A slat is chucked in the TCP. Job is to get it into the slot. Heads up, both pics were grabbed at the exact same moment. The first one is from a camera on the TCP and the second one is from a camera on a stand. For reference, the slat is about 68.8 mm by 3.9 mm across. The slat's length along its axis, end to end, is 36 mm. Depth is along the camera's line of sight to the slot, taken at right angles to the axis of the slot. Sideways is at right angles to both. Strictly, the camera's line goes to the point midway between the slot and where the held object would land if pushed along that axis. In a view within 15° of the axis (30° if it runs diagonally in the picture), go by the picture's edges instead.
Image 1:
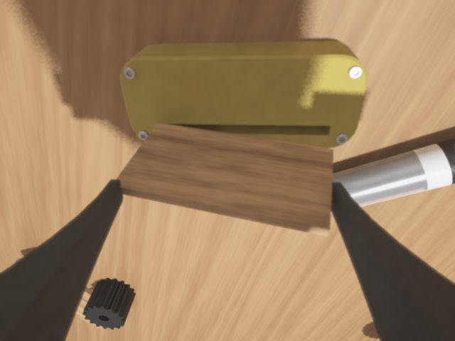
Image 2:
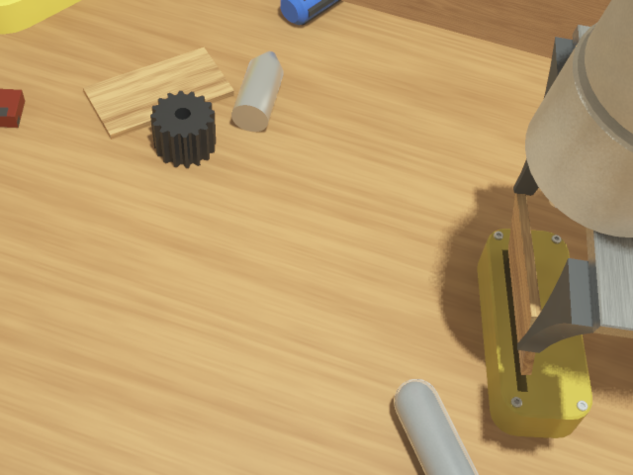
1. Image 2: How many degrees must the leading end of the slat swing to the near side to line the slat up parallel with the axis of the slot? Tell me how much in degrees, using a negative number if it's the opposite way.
-5

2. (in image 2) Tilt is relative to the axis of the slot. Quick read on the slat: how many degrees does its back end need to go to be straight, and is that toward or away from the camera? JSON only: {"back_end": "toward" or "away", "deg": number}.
{"back_end": "toward", "deg": 5}

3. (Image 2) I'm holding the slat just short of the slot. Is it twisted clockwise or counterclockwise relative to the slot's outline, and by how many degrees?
Clockwise, 3 degrees.

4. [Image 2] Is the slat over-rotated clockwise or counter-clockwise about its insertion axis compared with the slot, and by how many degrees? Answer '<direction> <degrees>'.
clockwise 3

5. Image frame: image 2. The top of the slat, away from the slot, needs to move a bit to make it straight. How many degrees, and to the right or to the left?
11° to the right

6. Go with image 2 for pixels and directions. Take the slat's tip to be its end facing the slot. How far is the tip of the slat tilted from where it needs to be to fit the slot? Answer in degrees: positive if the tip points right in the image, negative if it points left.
+11°

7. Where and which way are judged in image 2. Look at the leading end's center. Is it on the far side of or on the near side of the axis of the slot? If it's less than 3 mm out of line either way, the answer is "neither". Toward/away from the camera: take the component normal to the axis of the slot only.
neither
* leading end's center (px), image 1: (240, 138)
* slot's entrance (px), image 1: (241, 129)
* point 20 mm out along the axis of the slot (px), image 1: (238, 156)
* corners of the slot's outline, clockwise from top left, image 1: (158, 123), (330, 125), (328, 135), (160, 132)
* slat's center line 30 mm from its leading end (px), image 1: (218, 195)
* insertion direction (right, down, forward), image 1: [0.10, -0.58, 0.81]
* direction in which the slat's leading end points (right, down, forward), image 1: [0.26, -0.67, 0.69]
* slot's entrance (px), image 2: (514, 317)
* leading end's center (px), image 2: (518, 308)
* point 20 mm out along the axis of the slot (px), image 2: (526, 292)
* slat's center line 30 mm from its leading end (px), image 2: (526, 258)
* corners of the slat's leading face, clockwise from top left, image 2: (508, 248), (516, 248), (531, 375), (521, 375)
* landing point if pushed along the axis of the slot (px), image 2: (514, 316)
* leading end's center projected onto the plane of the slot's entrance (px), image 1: (241, 129)

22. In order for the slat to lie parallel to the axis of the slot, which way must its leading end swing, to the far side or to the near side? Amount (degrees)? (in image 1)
far side, 9°

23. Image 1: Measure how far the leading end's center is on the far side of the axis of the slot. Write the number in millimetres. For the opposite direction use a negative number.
0
